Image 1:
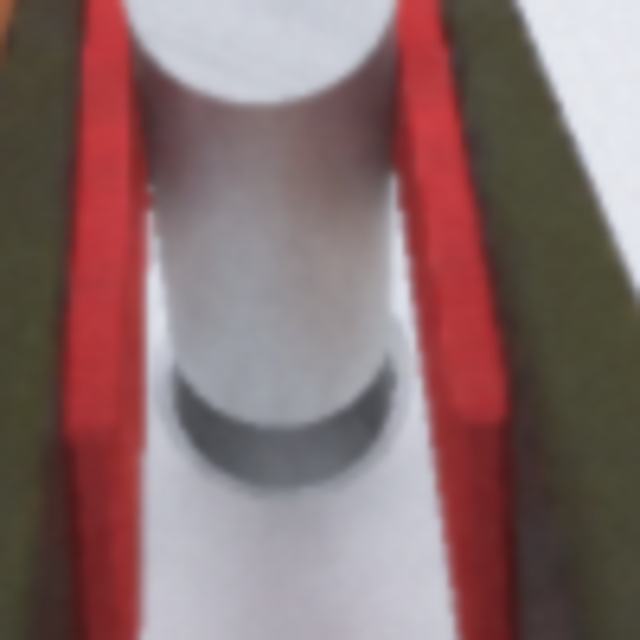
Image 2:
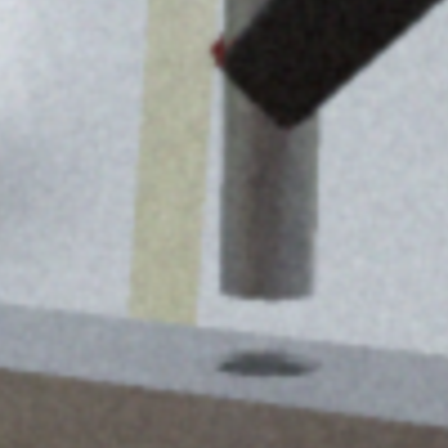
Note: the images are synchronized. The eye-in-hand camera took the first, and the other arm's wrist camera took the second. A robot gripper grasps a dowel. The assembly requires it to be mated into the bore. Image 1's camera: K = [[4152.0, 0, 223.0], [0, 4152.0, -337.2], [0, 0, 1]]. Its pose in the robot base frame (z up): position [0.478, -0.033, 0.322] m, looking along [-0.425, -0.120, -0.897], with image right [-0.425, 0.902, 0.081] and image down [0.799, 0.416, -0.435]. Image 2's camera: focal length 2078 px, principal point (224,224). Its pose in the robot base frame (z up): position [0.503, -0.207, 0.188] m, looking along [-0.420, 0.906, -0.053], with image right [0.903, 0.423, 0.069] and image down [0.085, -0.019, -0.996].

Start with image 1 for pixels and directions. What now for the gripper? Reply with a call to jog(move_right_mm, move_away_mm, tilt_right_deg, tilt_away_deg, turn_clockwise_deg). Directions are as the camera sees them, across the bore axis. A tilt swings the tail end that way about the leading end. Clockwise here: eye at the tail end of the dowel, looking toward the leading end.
jog(0.0, 0.0, 0, 0, 0)
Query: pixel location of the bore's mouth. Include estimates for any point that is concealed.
(282,374)
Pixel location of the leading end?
(279,317)
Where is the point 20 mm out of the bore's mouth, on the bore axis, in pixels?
(276,184)
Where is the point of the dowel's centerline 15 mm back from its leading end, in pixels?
(271,168)
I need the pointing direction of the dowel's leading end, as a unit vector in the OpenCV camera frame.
[0.03, 0.48, 0.88]
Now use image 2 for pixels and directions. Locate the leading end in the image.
(266,291)
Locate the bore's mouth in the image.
(265,363)
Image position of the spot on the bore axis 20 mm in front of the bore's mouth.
(270,138)
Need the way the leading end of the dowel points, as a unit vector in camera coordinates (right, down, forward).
[-0.02, 0.99, 0.17]
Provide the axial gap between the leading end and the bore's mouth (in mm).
6.5
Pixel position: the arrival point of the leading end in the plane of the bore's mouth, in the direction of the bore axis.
(265,363)
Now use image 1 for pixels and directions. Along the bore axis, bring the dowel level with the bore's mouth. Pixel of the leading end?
(281,374)
